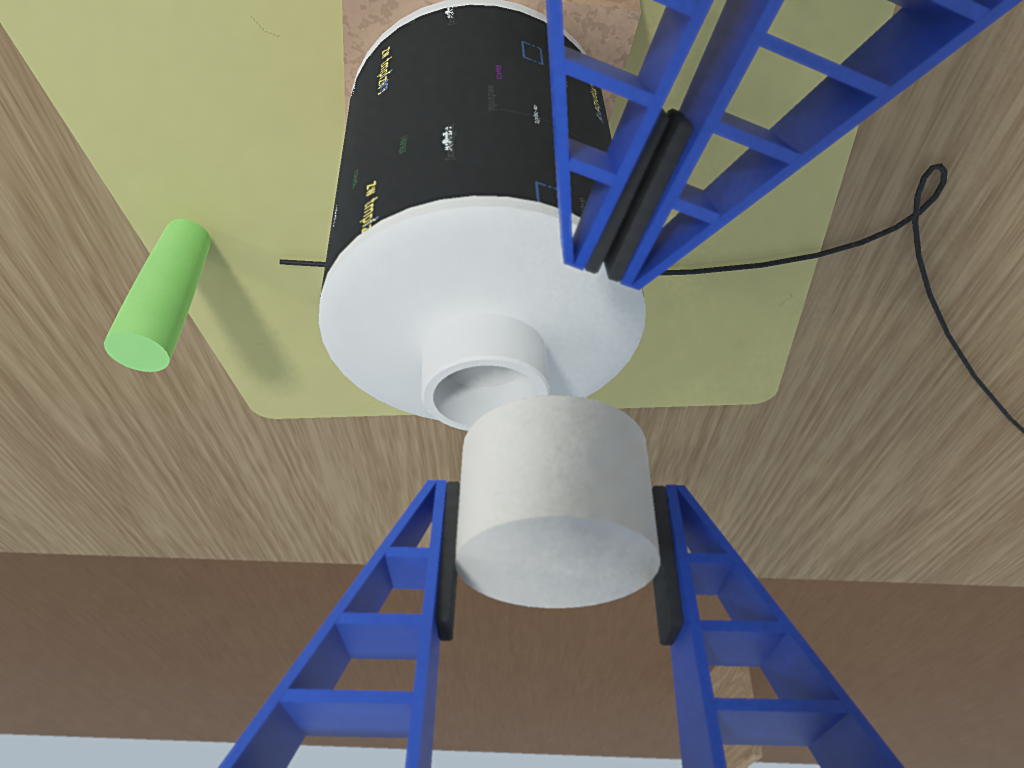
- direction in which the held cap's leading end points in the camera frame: [0.02, -0.77, 0.64]
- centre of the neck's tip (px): (485, 398)
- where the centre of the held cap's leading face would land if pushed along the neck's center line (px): (544, 347)
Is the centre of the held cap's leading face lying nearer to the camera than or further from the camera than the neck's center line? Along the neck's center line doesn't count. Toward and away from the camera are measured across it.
nearer
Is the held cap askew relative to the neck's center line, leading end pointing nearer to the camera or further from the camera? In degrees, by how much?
2.9 degrees further
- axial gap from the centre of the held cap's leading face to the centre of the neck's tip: 23.9 mm
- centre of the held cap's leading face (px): (554, 450)
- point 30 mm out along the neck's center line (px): (489, 525)
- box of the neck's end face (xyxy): [424, 359, 547, 431]
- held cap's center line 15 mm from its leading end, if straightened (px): (561, 527)
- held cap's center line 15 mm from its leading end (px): (556, 525)
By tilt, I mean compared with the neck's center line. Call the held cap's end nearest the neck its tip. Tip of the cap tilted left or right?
Right
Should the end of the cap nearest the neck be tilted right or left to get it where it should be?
left
